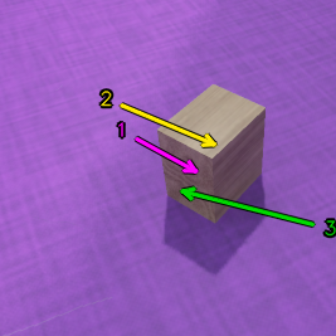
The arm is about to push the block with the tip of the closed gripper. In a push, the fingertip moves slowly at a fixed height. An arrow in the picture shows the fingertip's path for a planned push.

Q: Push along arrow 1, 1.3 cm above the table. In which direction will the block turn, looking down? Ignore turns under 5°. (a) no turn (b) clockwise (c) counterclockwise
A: c
